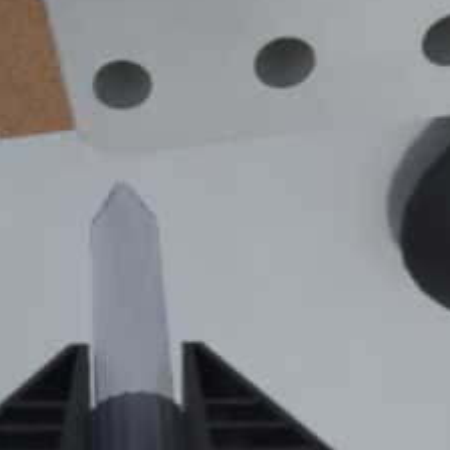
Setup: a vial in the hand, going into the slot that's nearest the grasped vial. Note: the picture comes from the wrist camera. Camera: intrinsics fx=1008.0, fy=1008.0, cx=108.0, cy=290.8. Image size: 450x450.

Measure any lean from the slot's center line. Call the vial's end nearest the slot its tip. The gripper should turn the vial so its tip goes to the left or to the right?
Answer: So the tip goes to the right.
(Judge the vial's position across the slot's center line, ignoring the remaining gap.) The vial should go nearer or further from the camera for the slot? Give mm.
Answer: Further, 2.9 mm.
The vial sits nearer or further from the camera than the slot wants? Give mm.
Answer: Nearer, 2.9 mm.
